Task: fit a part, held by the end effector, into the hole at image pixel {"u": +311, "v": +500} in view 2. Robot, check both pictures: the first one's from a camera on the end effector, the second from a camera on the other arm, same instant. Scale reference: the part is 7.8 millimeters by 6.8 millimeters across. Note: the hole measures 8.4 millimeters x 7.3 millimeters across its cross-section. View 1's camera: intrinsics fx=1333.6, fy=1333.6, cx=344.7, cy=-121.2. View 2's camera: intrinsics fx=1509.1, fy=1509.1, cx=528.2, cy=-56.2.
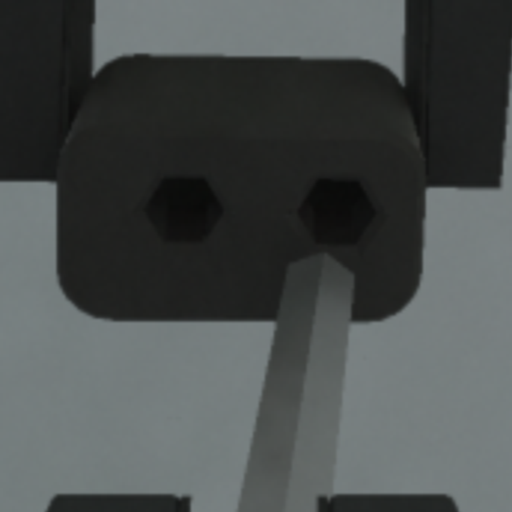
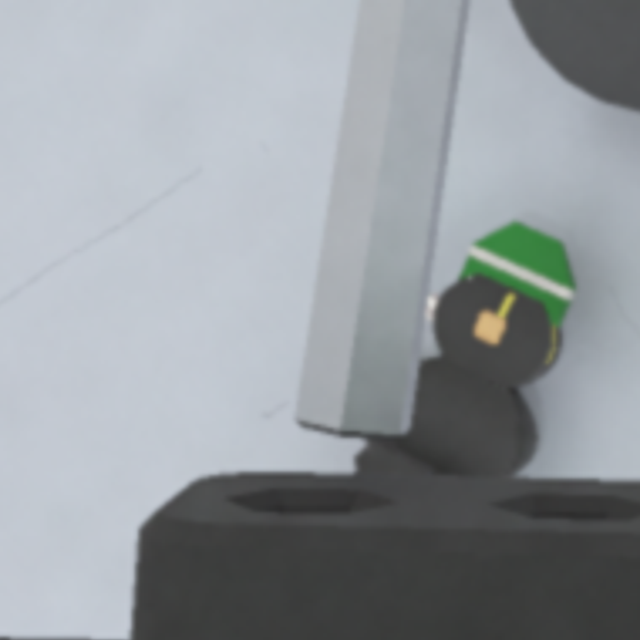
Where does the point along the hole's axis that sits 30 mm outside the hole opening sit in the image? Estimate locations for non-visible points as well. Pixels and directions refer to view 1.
[352, 377]
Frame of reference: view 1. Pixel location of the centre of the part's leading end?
[319, 285]
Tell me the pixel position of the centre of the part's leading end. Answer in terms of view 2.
[351, 431]
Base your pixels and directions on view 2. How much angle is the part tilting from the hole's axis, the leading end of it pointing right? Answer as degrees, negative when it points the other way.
-5.9
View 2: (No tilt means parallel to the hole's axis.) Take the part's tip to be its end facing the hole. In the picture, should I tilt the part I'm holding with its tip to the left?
No
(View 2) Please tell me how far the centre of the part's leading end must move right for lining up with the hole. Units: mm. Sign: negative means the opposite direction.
-2
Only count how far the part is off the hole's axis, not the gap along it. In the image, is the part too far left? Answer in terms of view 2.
No
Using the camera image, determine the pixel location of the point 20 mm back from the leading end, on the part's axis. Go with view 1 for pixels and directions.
[302, 395]
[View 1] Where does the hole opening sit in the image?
[337, 216]
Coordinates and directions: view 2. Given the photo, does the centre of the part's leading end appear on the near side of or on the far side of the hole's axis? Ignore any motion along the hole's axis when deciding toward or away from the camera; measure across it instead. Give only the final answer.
far side
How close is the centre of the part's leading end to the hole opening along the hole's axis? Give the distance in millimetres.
3 mm
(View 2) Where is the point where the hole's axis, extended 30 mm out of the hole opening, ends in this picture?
[337, 3]
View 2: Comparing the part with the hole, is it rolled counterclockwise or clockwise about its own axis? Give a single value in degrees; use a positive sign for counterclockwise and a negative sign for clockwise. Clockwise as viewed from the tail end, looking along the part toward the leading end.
23.3
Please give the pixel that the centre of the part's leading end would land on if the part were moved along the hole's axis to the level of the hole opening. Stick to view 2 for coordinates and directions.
[349, 485]
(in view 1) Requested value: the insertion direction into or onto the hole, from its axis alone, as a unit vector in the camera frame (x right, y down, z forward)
[-0.05, -0.19, 0.98]
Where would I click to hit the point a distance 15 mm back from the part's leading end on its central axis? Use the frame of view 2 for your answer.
[386, 196]
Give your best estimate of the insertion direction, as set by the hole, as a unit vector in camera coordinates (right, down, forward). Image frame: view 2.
[-0.03, 0.98, -0.20]
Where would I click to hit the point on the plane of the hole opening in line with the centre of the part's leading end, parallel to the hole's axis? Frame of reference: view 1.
[318, 269]
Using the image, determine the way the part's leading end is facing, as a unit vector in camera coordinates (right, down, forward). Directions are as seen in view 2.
[-0.13, 0.97, -0.20]
